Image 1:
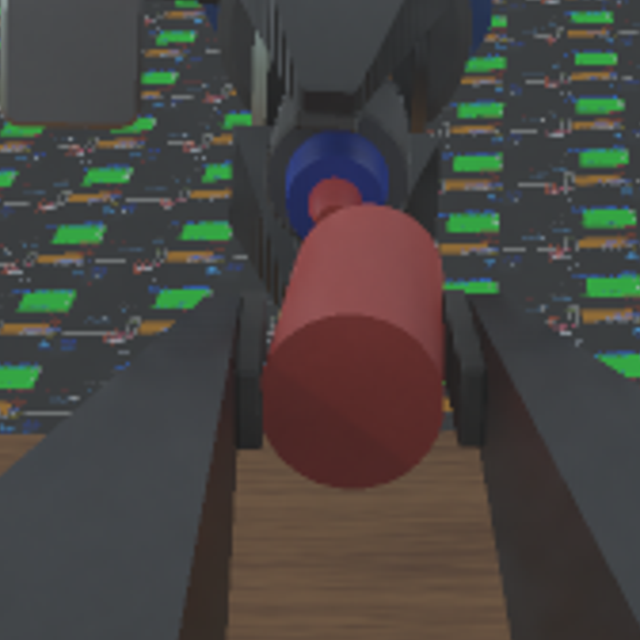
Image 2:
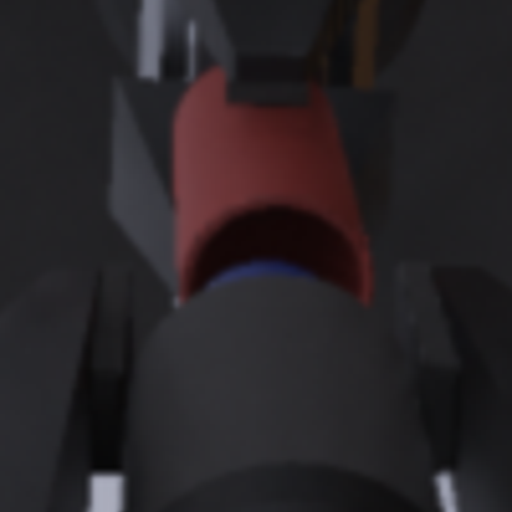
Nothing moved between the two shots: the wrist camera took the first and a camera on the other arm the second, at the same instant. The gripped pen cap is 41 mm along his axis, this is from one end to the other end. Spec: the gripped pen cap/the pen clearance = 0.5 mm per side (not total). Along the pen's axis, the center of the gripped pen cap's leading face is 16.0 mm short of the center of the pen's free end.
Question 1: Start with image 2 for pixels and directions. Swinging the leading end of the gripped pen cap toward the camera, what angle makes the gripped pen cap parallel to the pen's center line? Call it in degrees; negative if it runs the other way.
2
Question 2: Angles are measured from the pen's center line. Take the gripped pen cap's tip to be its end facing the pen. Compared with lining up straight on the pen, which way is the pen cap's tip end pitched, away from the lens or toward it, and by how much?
Away from the lens, 2°
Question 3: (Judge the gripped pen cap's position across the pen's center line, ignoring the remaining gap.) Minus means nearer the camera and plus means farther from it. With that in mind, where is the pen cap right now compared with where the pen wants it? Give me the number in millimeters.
+4.5 mm
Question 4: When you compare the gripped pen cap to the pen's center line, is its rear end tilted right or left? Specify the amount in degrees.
Left, 1°
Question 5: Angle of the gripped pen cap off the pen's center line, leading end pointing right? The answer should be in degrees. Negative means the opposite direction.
1
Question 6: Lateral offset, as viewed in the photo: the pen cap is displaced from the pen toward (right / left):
Right
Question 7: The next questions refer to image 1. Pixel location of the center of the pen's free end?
(333, 221)
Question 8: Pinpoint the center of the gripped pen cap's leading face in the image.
(368, 275)
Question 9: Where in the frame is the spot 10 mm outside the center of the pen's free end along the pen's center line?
(331, 244)
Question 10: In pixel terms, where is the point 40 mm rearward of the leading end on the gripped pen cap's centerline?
(351, 398)
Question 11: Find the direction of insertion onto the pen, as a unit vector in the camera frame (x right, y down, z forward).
[0.04, -0.17, 0.99]
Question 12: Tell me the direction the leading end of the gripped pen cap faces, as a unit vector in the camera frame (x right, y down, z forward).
[0.07, -0.14, 0.99]
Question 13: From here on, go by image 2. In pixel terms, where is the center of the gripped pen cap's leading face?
(276, 286)
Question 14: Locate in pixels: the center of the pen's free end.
(263, 302)
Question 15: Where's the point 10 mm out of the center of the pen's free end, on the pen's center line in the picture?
(259, 260)
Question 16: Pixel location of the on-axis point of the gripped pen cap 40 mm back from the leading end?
(255, 139)
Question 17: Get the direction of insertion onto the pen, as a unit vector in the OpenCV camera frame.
[0.00, 0.17, -0.99]
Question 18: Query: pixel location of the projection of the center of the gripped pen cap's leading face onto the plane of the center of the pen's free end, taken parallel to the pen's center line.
(283, 356)
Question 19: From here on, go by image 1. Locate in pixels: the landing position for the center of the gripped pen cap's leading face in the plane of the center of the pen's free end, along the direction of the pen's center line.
(369, 236)
